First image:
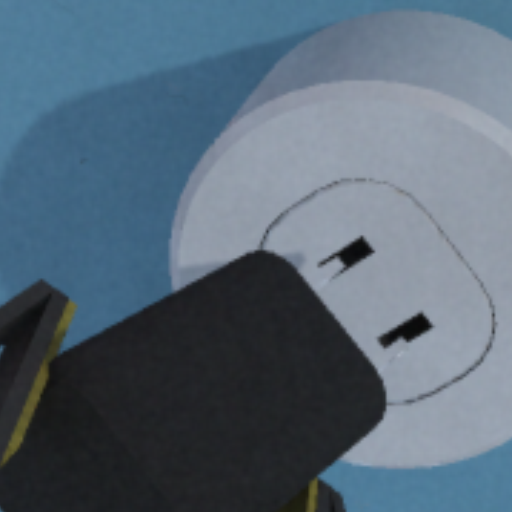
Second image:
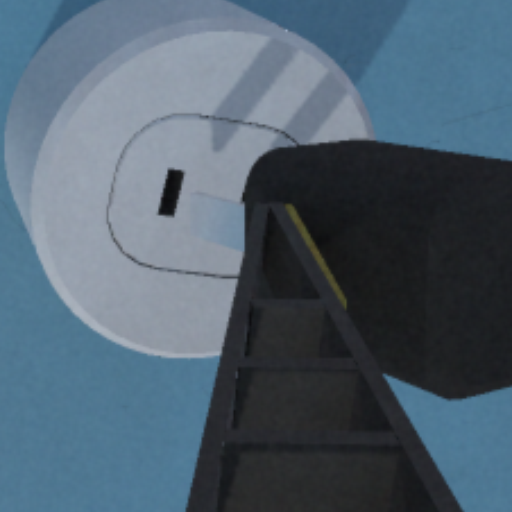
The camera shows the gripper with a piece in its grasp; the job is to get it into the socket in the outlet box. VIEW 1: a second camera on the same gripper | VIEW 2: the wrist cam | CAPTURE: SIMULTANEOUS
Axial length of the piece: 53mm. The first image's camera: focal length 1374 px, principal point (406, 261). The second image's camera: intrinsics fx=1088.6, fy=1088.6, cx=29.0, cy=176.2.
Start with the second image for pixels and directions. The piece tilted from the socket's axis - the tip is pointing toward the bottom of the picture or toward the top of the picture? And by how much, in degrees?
down, 9°
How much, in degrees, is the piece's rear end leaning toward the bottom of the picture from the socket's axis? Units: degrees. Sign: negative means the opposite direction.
-9
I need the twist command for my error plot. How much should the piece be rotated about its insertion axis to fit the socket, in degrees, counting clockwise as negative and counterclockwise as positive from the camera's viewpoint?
-10°
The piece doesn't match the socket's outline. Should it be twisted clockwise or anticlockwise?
clockwise
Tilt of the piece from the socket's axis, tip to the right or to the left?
left
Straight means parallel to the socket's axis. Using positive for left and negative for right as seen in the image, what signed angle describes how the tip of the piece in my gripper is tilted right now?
17°
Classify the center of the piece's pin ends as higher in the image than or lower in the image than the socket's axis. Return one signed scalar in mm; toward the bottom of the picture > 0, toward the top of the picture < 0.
0
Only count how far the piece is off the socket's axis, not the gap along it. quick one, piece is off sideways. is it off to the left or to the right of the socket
to the right
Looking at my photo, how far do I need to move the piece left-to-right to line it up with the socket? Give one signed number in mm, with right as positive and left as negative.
-1 mm
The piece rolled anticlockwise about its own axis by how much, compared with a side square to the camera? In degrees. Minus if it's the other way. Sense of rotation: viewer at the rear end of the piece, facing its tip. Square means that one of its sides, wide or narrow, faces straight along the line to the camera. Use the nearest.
19
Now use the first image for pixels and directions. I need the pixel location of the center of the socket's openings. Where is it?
(375, 296)
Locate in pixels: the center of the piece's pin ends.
(359, 314)
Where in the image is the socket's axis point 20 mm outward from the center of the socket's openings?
(344, 375)
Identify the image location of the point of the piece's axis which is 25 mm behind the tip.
(247, 391)
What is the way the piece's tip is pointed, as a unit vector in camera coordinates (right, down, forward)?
[0.47, -0.31, 0.83]
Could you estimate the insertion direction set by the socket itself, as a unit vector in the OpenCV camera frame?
[0.16, -0.43, 0.89]
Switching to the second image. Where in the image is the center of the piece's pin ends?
(228, 208)
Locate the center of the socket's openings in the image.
(210, 198)
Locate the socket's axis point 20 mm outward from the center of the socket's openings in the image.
(255, 246)
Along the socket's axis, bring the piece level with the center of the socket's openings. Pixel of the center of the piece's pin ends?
(216, 195)
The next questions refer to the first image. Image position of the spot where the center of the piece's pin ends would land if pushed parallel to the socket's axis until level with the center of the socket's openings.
(367, 293)
